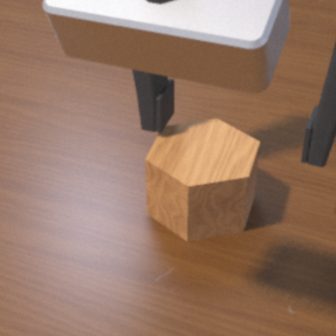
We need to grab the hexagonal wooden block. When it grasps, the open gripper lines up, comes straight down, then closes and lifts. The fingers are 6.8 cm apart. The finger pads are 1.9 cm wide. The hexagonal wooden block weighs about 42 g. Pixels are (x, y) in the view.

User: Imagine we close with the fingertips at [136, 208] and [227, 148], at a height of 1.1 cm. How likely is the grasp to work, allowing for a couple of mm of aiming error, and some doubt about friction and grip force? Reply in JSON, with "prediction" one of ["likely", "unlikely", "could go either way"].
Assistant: {"prediction": "likely"}
